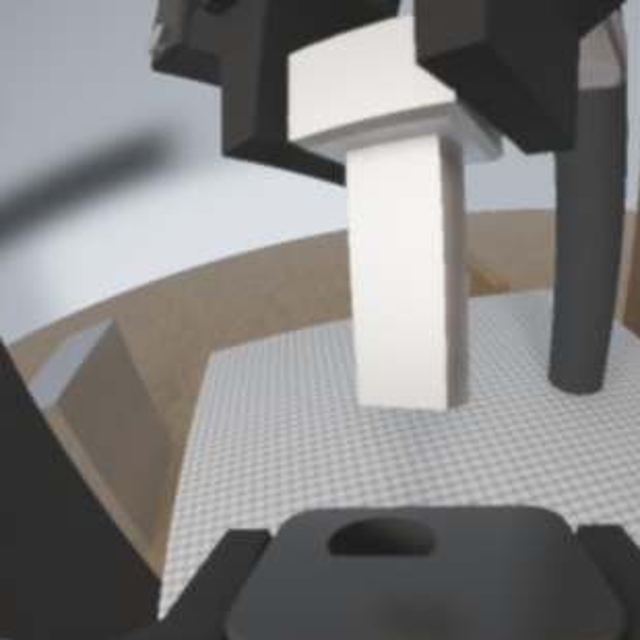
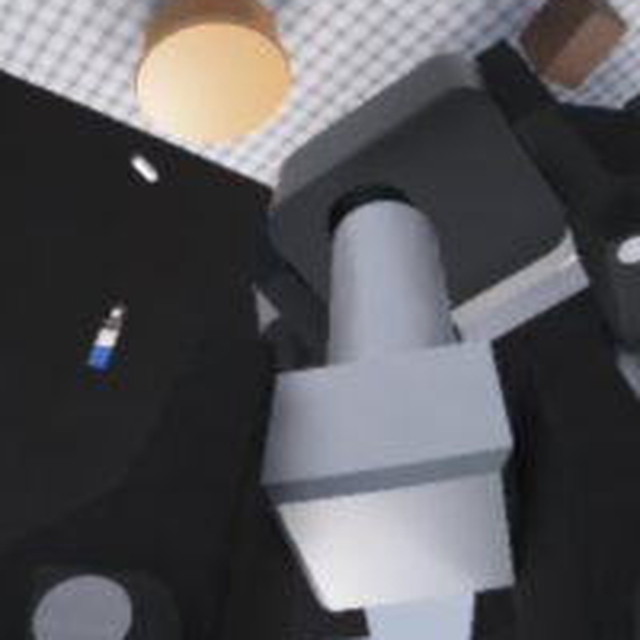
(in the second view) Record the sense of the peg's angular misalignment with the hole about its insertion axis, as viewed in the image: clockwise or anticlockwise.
clockwise

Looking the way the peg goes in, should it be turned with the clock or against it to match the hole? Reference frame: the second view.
Against it

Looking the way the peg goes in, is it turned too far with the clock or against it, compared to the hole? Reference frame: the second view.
With it

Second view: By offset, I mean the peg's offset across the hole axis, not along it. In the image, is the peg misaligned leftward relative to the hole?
No

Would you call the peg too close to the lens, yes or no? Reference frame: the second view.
Yes

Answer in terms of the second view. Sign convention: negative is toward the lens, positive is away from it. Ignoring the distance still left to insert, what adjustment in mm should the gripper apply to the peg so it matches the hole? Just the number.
5
